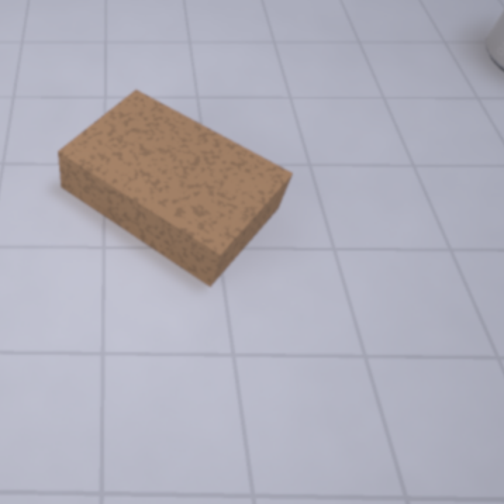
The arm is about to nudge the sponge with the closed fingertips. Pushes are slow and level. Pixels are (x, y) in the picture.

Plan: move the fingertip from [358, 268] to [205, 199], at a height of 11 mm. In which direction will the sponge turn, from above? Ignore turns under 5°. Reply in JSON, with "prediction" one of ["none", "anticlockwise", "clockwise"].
{"prediction": "none"}
